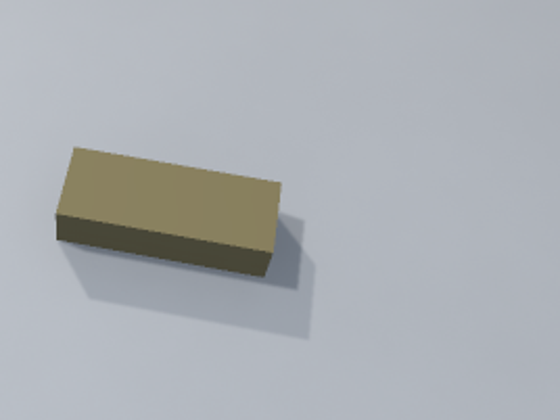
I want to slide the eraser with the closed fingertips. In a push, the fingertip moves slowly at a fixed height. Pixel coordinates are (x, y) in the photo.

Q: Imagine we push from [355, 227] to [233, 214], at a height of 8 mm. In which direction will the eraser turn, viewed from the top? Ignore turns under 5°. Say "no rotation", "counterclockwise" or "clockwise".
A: no rotation
